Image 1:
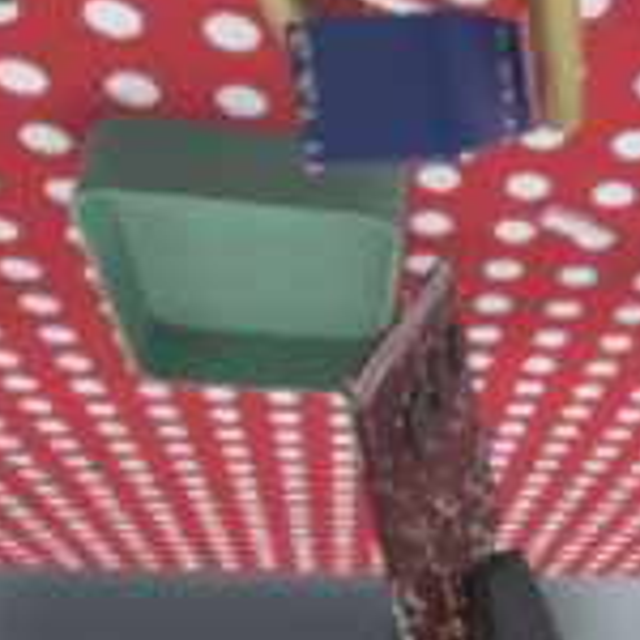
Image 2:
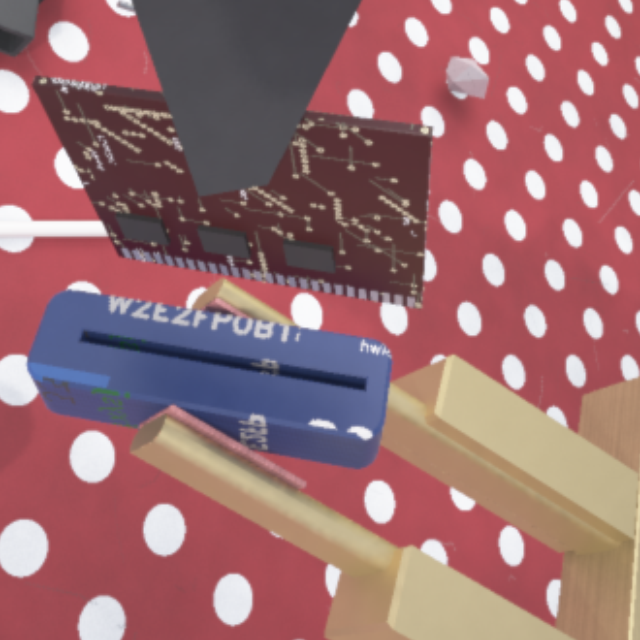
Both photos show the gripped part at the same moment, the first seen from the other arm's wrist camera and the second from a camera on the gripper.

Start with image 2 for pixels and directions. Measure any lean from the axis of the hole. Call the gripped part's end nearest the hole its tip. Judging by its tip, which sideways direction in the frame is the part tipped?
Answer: Right
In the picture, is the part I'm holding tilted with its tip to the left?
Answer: No
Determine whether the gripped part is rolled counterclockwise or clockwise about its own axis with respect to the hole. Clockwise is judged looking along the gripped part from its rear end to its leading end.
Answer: clockwise
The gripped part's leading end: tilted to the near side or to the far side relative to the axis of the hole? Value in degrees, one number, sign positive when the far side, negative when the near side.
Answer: 2.7
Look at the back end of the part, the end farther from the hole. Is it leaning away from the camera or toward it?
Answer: Toward it
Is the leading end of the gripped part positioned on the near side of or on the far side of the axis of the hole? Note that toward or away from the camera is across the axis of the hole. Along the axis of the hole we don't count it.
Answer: far side
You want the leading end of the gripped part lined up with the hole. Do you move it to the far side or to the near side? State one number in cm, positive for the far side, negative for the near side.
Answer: -0.42
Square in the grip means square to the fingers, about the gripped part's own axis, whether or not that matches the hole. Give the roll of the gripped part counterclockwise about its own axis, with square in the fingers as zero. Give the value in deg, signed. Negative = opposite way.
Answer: -26.4
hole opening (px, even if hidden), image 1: (450, 143)
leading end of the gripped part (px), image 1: (404, 304)
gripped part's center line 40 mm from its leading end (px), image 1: (459, 561)
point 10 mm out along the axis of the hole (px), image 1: (457, 214)
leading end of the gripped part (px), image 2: (265, 278)
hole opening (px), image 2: (220, 358)
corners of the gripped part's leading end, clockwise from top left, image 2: (125, 250), (418, 300), (416, 309), (122, 258)
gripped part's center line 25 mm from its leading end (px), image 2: (246, 202)
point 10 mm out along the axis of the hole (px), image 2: (217, 334)
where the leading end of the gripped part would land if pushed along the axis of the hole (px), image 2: (267, 334)
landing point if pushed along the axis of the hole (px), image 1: (386, 151)
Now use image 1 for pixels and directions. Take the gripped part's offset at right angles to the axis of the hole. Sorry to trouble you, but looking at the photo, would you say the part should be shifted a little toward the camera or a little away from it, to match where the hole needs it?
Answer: away
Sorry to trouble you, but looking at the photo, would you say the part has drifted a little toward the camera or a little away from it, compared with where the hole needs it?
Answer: toward
